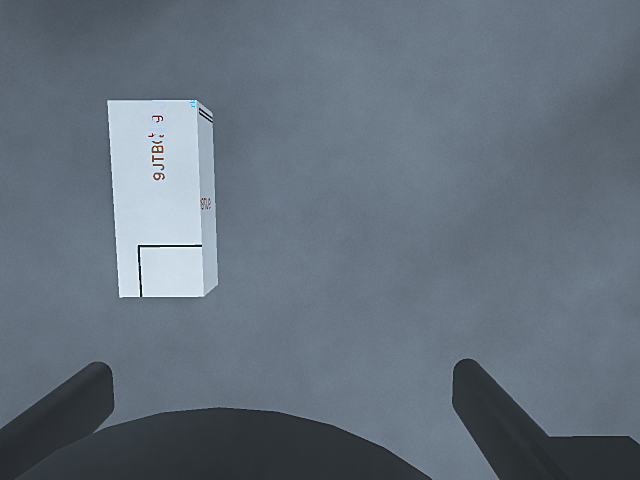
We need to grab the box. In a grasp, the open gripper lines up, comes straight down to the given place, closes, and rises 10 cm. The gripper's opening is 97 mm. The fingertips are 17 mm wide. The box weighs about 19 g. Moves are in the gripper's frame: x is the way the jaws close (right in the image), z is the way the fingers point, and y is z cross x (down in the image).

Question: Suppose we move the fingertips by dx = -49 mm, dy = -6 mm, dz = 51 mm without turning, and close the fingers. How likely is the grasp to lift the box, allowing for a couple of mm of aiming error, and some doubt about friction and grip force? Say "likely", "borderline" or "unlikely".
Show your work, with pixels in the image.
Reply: Open fingertips: (59, 316) and (293, 315)
Their height above the table: 33 mm
Way in: clear.
Between the pads: nothing. They close 8 mm short of it.
Answer: unlikely
